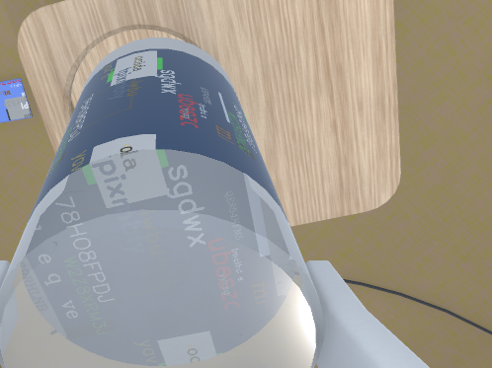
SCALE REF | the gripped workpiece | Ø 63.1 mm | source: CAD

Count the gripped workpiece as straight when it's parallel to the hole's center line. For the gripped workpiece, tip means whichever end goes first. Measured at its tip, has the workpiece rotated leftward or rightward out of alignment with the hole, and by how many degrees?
Leftward, 3°

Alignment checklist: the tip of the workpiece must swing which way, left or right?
right

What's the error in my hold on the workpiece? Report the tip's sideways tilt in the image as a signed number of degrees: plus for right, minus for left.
-3°

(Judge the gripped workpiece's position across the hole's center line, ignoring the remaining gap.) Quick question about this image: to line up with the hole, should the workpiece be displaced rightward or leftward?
It should be displaced leftward.

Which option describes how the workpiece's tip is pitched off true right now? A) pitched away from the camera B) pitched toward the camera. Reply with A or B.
B

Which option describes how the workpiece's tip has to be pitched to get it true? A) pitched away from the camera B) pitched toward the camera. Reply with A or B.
A

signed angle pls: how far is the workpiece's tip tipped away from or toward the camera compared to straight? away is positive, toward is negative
-5°
